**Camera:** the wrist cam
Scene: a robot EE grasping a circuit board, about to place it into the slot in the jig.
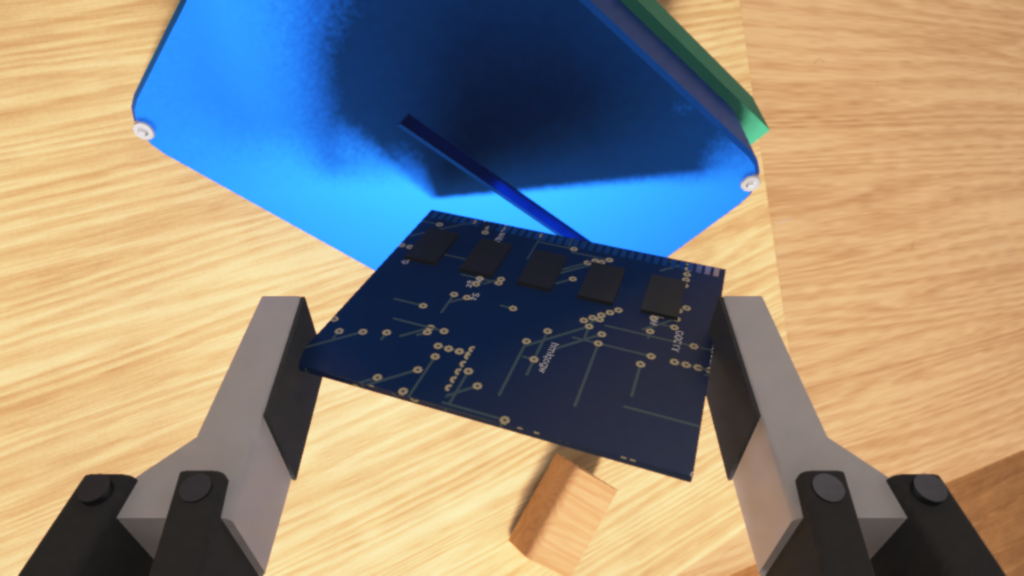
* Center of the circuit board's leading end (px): [570, 240]
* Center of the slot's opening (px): [523, 203]
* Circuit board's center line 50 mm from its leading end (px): [501, 368]
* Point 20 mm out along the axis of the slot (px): [524, 251]
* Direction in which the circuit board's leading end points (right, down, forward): [0.33, -0.55, 0.76]
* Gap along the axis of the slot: 17.8 mm
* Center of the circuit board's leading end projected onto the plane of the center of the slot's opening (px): [566, 197]
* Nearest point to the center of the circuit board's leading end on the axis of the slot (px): [524, 246]
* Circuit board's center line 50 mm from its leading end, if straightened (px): [586, 404]
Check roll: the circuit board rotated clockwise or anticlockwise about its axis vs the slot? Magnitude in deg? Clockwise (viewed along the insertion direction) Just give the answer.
Anticlockwise, 41°
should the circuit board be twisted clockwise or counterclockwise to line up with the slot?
clockwise
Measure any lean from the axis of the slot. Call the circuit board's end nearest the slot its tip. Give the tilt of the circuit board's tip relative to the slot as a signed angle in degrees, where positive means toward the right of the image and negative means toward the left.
+19°
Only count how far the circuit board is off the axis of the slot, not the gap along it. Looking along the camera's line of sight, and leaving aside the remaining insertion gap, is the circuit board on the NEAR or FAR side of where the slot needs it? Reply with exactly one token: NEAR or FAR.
NEAR
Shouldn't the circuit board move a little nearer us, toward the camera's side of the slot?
No
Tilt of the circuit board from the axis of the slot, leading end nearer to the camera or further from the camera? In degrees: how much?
Further, 10°
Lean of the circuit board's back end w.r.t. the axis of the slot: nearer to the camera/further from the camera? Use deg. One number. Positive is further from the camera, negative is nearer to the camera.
-10
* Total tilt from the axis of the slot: 21°
